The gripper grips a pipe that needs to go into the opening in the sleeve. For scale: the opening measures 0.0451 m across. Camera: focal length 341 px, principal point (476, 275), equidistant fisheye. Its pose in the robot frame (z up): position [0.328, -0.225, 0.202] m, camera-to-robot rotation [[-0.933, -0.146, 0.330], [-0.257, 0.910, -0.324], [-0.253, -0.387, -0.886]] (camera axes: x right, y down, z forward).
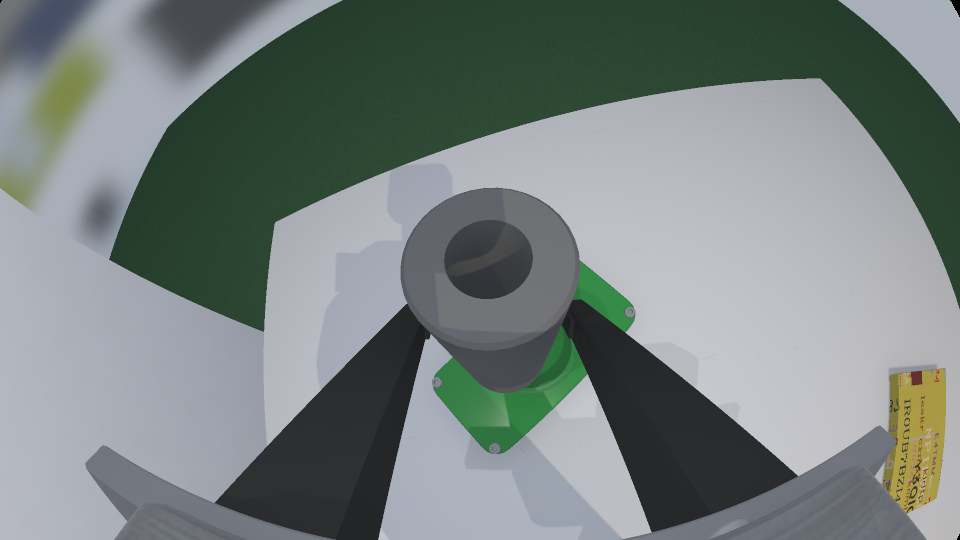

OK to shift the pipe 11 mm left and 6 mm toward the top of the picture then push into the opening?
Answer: No. That move goes the wrong way. Swing the pipe's back end 8 deg left, pivoting on its tip. Move the pipe 11 mm right and 6 mm toward the top of the picture. Then slide it straight in.
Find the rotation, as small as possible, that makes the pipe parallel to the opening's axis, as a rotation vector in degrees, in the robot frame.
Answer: [-3, 8, 0]
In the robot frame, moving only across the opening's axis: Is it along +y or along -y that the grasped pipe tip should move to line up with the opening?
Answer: -y
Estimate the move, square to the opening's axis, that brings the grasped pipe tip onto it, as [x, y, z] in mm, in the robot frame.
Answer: [-9.5, -8.5, 0.0]
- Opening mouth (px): (529, 346)
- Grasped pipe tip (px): (505, 354)
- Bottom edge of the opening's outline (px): (531, 388)
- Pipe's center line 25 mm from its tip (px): (503, 343)
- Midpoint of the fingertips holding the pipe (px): (496, 307)
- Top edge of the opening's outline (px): (527, 306)
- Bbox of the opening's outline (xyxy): [488, 306, 571, 387]
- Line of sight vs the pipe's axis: 11 deg
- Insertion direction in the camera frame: [0.25, 0.39, 0.89]
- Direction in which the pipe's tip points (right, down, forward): [0.11, 0.41, 0.91]
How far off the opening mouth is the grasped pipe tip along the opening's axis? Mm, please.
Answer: Hard to tell when looking along the axis: about 8 to 27 mm. A look from the side would help.
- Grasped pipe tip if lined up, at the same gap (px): (527, 341)
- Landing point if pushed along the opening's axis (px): (508, 357)
